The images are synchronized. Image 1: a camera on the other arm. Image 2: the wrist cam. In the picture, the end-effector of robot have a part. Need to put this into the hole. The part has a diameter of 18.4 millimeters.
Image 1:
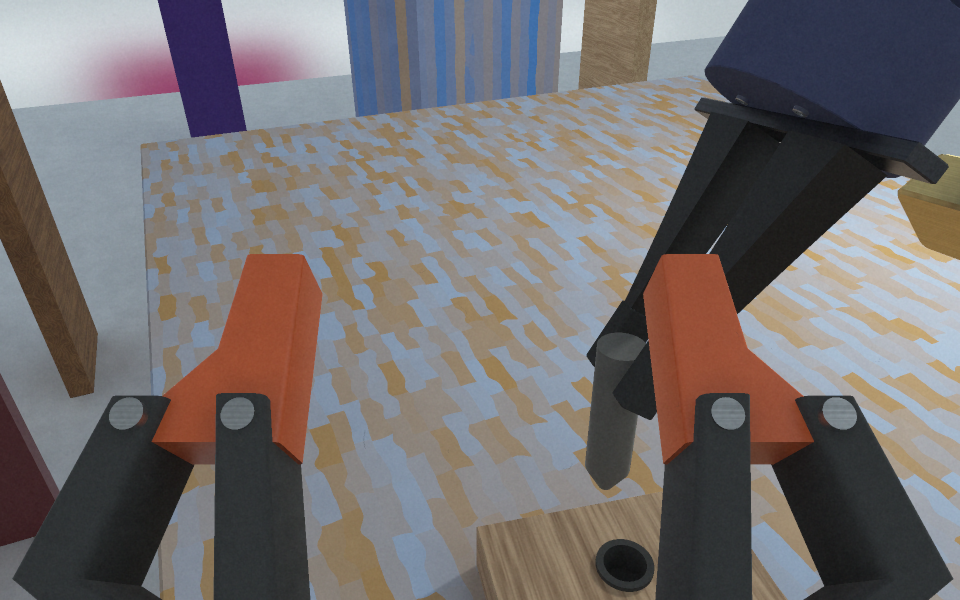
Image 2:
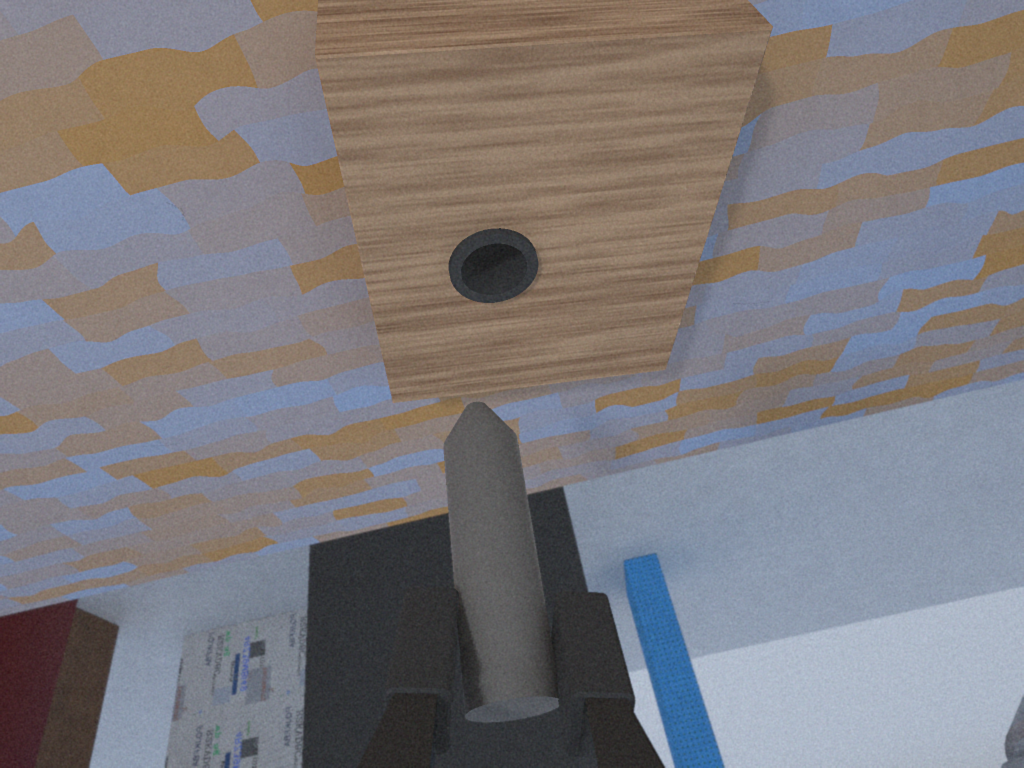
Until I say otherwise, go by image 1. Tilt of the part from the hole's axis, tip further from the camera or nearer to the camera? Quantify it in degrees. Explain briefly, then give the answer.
If it were straight, the part would be seen about 43° from end-on
It's seen about 45° from end-on
Its back end leans 45 - 43 = 2° further from the camera, so its tip points nearer to the camera
=> 2° nearer

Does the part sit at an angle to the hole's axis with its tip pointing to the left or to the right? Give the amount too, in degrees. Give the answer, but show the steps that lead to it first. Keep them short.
Tip at [604, 484]
50 mm back along its center line: [616, 391]
If it were straight, that would be at [618, 393]
The difference has a component of 1.7 px to the left
At about 2.68 px/mm, that's 1.7 / 2.68 = 0.6 mm
Its back end leans asin(0.6 / 50) = 1° that way, so its tip points to the right
=> 1° right

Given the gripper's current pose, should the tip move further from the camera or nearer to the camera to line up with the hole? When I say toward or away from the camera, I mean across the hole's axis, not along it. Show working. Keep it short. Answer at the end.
Image 1: tip at [604, 484], hole at [625, 562]
Image 2: tip at [476, 408], hole at [494, 270]
Let g be the gap along the axis, d the offset away from image 1's camera, and s the offset to the right in image 1
s ≈ -13.6 mm
In image 1 it looks 28.2 mm out along the axis: 0.61 g + 0.79 d + 0.03 s = 28.2
In image 2 it looks 33.1 mm out along the axis: 0.67 g - 0.46 d - 0.58 s = 33.1
Solving: g = 40.8 mm, d = 4.7 mm
=> nearer

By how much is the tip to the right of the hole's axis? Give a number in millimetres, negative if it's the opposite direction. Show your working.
Tip at [604, 484], hole at [625, 562]
Gap along the axis ≈ 40.8 mm
Pushed straight in, it lands at [596, 547]
Its miss has a component of 31.2 px to the left
Scale that way ≈ 2.29 px/mm
Offset = 31.2 / 2.29 = 13.6 mm
=> -13.6
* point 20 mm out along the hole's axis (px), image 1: [630, 533]
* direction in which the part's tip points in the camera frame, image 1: [0.01, 0.85, 0.52]
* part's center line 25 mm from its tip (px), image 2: [487, 494]
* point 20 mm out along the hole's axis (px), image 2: [505, 320]
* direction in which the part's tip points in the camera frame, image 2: [-0.13, -0.78, 0.62]
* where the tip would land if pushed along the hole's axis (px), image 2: [458, 298]
